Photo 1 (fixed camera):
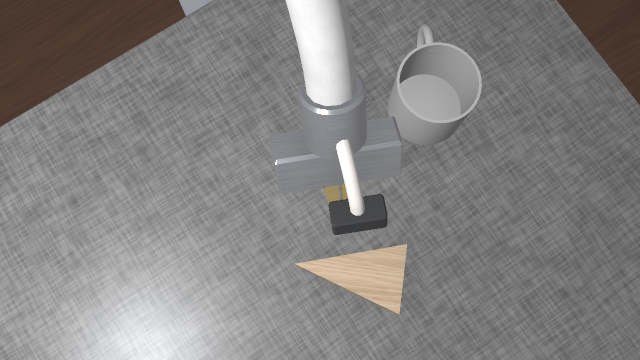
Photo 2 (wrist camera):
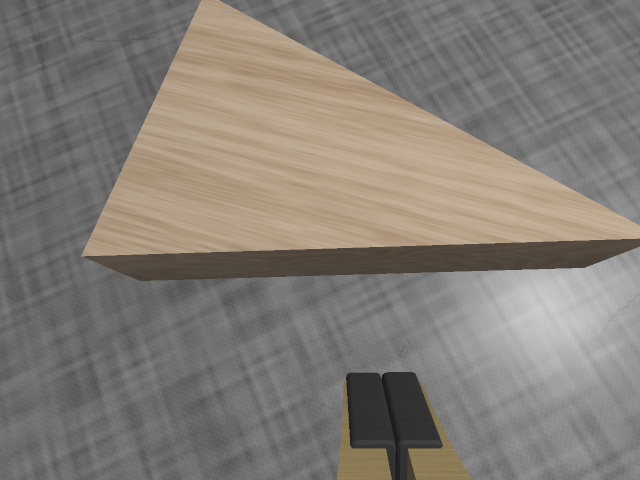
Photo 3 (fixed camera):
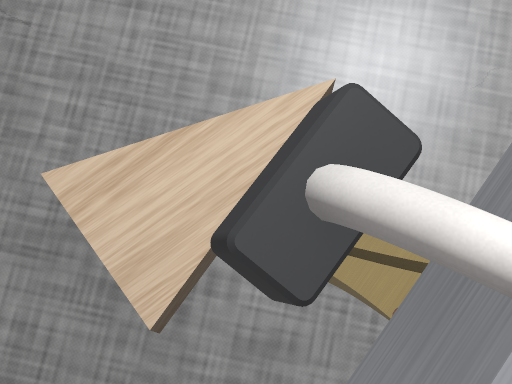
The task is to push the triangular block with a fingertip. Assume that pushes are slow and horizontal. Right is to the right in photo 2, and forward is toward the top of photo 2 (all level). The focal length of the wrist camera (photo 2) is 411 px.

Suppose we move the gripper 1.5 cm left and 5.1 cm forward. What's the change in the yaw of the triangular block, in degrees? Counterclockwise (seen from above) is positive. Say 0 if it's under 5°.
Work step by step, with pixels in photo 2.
The push goes from (380, 409) to (315, 205).
In photo 2, it goes mostly up.
The center of mass is at (307, 175). Projected to the push's height, it's at (308, 181).
The push's line passes through the center of mass.
Pushing up, through the center of mass, slides it with almost no turn.
Answer: 0
